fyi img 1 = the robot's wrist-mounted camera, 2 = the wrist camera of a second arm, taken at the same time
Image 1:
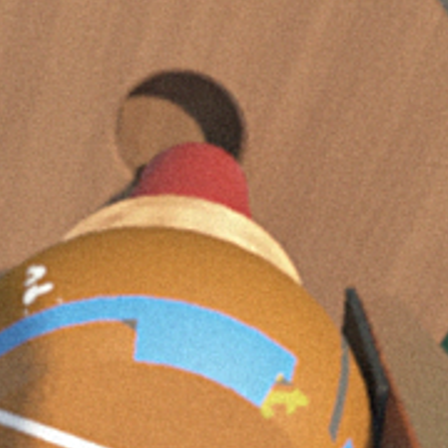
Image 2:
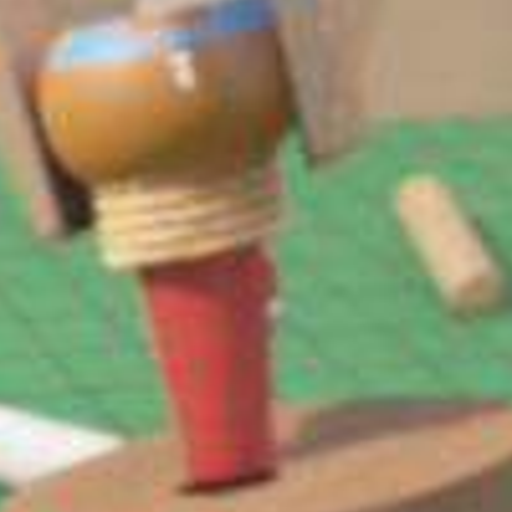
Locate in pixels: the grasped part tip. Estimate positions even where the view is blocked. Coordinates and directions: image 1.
(193, 192)
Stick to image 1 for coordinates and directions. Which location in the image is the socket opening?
(177, 137)
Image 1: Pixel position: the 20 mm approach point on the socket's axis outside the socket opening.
(161, 206)
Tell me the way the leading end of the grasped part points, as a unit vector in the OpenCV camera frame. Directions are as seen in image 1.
[0.11, -0.50, 0.86]
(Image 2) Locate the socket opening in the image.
(229, 480)
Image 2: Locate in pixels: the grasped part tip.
(232, 467)
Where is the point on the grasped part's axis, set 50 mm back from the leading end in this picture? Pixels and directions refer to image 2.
(174, 97)
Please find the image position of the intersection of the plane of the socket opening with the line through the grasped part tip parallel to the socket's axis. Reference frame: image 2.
(232, 469)
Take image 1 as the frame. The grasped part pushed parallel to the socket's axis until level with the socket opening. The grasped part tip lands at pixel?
(193, 192)
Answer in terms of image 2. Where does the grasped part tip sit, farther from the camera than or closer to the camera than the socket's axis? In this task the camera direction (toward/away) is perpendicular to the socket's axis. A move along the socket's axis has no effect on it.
Farther
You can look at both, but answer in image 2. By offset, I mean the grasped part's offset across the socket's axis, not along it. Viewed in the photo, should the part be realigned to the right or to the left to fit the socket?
Left
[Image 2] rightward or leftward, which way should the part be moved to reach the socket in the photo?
leftward
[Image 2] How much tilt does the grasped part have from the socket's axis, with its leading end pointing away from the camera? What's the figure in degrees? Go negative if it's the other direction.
0
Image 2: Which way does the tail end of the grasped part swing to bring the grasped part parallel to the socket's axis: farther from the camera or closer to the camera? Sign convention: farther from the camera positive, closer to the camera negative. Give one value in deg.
0
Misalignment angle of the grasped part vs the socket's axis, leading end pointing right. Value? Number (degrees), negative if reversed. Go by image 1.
0
